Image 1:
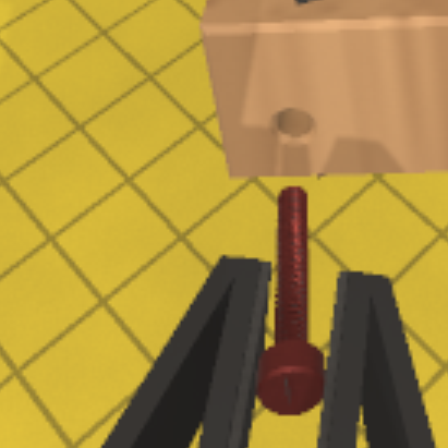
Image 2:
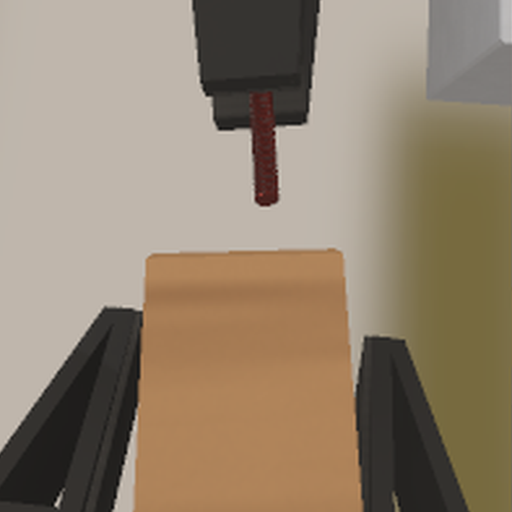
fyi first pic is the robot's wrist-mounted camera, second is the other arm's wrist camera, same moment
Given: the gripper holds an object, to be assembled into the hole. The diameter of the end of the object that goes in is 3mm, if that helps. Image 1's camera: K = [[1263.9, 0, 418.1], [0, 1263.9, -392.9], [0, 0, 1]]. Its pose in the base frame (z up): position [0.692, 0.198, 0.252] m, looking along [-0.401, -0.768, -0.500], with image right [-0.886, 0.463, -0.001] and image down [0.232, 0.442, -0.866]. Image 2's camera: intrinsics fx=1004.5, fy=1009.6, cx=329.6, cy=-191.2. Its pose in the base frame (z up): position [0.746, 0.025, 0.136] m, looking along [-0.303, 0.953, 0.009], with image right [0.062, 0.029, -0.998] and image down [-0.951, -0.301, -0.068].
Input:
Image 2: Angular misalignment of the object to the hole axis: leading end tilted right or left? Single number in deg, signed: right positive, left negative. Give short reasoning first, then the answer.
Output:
Leading end at [267, 200]
10 mm back along its center line: [262, 124]
If it were straight, that would be at [264, 118]
The difference has a component of 2.3 px left
At about 8.1 px/mm, that's 2.3 / 8.1 = 0.3 mm
Its rear end leans asin(0.3 / 10) = 2° that way, so its leading end points right
Answer: 2
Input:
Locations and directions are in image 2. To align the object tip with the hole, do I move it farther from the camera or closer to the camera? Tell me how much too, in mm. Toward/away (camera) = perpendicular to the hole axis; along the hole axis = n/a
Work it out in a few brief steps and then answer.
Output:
Image 2: leading end at [267, 200], hole at [265, 273]
Image 1: leading end at [292, 196], hole at [293, 127]
Let g be the gap along the axis, d the offset away from image 2's camera, and s the offset to the right in image 2
s ≈ 0.3 mm
In image 2 it looks 7.7 mm out along the axis: 0.95 g - 0.3 d = 7.7
In image 1 it looks 1.1 mm across the axis (right is positive): 0.99 d + 0.17 s = 1.1
Solving: g = 8.4 mm, d = 1.1 mm
Answer: 1.1 mm closer
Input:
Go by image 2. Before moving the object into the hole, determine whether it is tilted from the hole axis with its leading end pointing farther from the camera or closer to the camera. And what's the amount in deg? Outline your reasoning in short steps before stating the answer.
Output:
Leading end at [267, 200]
10 mm back along its center line: [262, 124]
If it were straight, that would be at [264, 118]
The difference has a component of 4.8 px farther from the camera
At about 3.56 px/mm, that's 4.8 / 3.56 = 1.3 mm
Its rear end leans asin(1.3 / 10) = 7° that way, so its leading end points closer to the camera
Answer: 7° closer
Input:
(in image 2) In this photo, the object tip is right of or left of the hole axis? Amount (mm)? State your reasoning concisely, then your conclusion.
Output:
Leading end at [267, 200], hole at [265, 273]
Gap along the axis ≈ 8.4 mm
Pushed straight in, it lands at [269, 276]
Its miss has a component of 3.1 px right
Scale that way ≈ 9.06 px/mm
Offset = 3.1 / 9.06 = 0.3 mm
Answer: 0.3 mm right
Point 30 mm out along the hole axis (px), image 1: [242, 409]
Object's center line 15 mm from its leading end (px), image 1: [291, 334]
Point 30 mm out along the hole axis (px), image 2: [259, 30]
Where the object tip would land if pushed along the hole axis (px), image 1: [304, 130]
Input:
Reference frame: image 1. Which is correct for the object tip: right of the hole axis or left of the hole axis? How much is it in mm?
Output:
1.1 mm right
